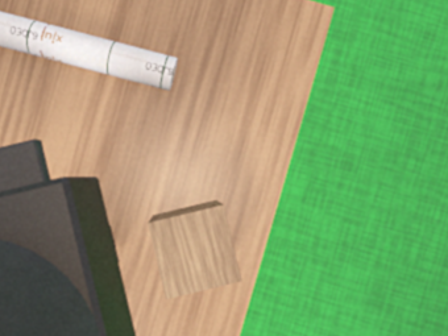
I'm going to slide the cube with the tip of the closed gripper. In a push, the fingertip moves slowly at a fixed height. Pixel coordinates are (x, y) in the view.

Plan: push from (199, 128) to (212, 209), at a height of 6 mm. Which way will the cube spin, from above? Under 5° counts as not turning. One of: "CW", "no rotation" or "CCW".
CW
